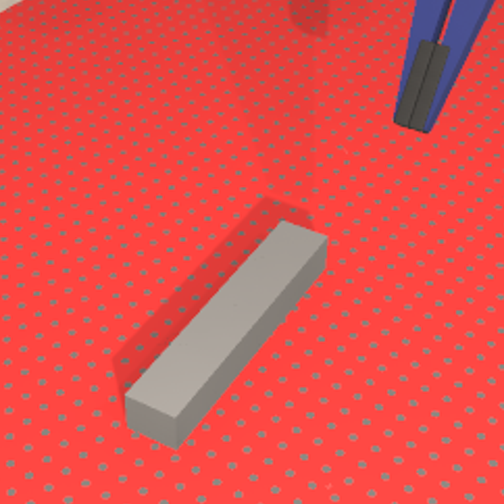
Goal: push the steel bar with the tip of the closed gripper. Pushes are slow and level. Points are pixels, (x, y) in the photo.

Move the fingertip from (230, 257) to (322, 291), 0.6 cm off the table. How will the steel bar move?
It slides, and turns clockwise by about 30° (seen from above).
